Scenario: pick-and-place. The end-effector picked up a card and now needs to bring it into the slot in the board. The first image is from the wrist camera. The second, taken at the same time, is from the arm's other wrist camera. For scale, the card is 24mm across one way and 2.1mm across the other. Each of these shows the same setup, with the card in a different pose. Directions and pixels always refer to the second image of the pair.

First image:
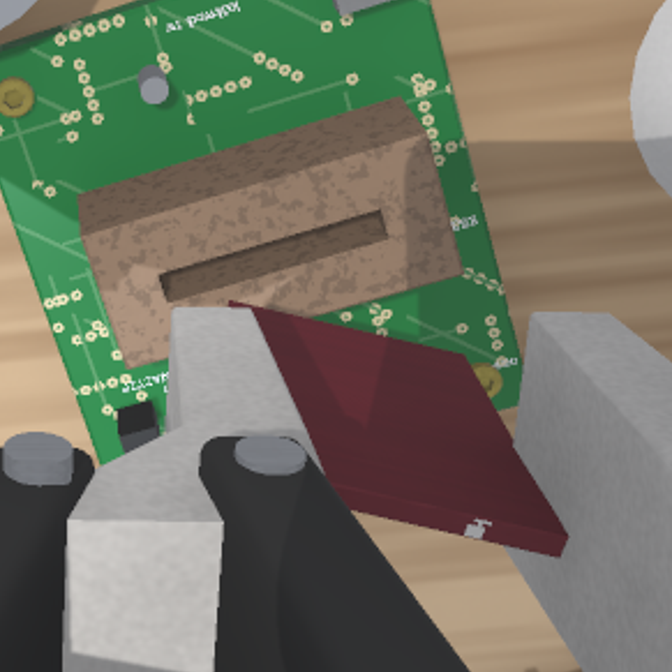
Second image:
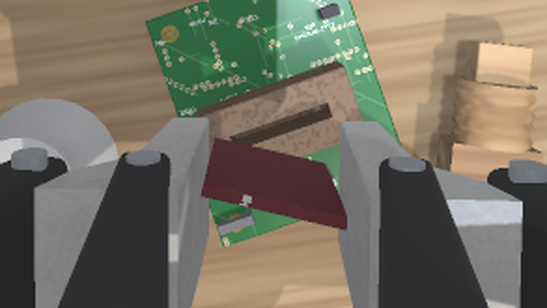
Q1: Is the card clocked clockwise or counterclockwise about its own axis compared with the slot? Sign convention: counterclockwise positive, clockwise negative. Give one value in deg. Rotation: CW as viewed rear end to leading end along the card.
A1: -32
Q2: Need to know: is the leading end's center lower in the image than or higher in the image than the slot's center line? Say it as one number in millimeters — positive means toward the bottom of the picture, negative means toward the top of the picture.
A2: 1.1
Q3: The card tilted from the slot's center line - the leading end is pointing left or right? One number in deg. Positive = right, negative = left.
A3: 0
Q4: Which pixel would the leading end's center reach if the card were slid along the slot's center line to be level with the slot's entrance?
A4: [266, 131]

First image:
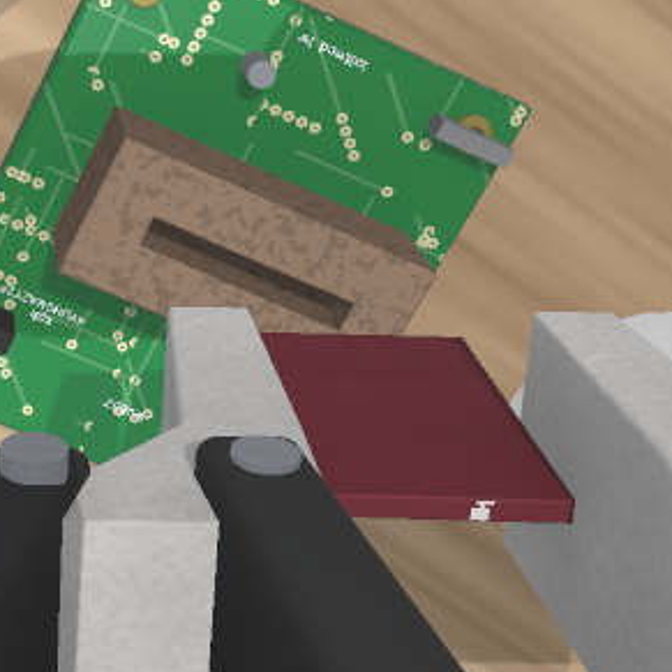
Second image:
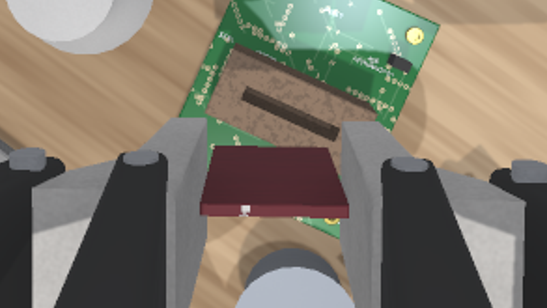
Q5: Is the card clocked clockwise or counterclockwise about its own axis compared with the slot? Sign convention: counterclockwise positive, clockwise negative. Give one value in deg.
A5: 24
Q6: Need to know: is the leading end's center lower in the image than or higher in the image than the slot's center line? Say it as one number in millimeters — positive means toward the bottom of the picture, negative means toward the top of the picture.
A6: 2.4
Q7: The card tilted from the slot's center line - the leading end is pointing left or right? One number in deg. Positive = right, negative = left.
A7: -1
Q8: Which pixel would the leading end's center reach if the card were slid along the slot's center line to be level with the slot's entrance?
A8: [270, 123]

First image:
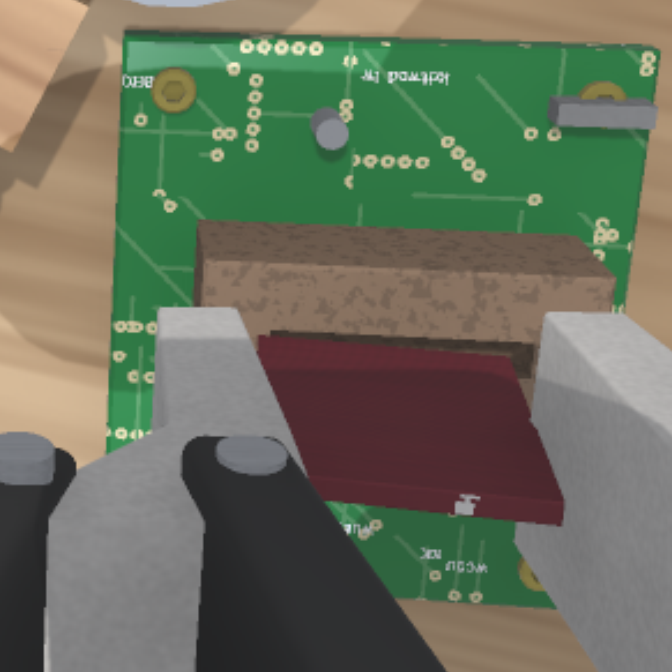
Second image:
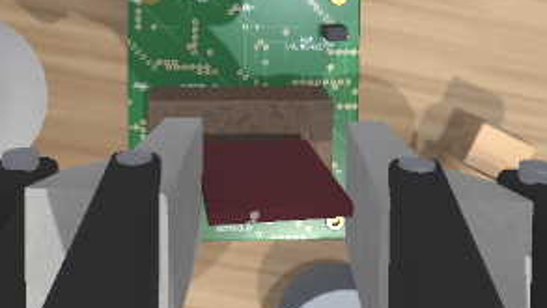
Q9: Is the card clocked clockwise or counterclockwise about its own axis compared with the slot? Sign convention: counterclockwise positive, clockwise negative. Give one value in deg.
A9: 0
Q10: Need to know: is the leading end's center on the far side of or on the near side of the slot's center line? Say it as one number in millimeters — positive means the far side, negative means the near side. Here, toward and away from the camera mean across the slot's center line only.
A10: 0.7
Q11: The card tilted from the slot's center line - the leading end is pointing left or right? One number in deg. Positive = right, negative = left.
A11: -6
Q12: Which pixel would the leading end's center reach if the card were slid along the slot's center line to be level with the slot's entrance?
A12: [250, 144]

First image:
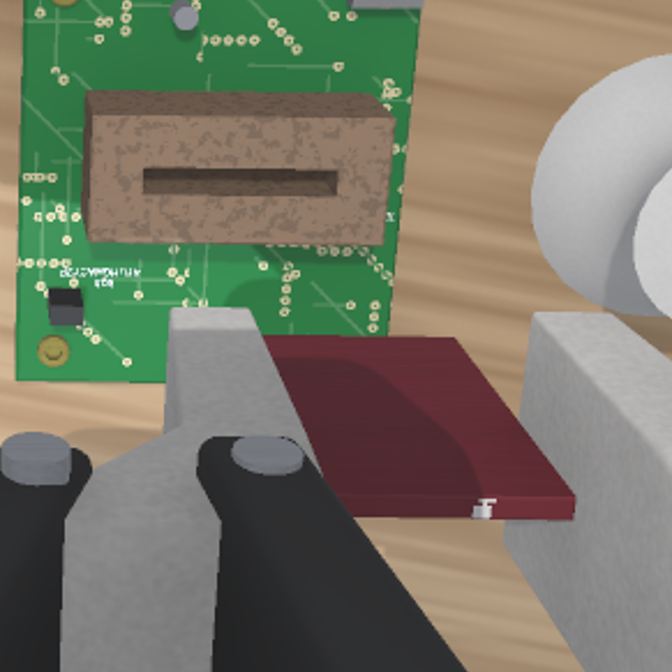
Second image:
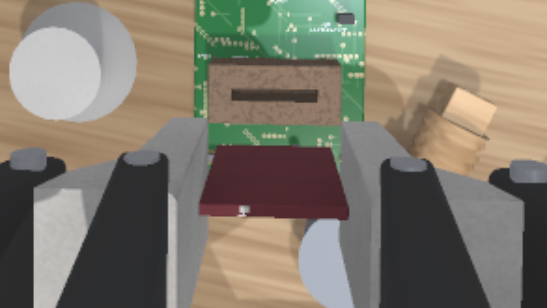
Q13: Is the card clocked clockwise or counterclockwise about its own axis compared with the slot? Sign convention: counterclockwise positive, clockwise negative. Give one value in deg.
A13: 0
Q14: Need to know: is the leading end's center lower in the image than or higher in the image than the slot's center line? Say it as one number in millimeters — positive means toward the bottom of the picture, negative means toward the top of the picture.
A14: 0.0
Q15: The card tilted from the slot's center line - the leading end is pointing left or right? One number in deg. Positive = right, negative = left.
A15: 0
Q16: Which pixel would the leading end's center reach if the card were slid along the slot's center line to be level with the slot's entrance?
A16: [274, 95]
